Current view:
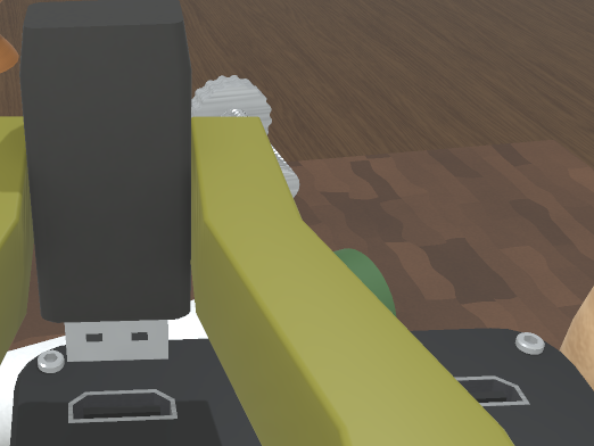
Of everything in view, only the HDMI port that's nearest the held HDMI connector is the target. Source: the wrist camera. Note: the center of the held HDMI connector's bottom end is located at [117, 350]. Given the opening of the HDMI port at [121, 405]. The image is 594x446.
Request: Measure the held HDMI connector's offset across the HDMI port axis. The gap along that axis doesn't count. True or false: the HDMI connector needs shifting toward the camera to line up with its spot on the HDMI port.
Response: True

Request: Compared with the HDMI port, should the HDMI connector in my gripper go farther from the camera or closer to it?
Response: It should go closer to the camera.

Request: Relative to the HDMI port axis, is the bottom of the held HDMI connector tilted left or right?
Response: right

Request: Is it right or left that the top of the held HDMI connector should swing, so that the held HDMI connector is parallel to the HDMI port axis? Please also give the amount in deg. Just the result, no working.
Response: 1.7° right

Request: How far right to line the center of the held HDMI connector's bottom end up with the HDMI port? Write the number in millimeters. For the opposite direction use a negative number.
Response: 0.5

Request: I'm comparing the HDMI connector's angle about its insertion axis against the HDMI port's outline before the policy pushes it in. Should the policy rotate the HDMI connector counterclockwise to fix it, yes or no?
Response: Yes.

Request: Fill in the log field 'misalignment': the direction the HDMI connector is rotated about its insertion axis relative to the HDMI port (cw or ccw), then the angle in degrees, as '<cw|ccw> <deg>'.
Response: cw 2.7

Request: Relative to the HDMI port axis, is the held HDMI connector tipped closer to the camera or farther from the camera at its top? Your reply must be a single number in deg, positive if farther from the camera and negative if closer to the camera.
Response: 0.6

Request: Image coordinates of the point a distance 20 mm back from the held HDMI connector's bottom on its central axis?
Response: [112, 230]

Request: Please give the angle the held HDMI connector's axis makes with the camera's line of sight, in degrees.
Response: 50.0

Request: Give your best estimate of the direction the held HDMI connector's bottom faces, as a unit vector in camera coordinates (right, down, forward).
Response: [0.04, 0.90, 0.43]

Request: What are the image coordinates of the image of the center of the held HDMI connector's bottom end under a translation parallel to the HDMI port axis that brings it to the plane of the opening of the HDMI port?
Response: [118, 402]

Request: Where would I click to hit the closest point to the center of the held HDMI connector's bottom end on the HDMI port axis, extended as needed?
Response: [121, 353]
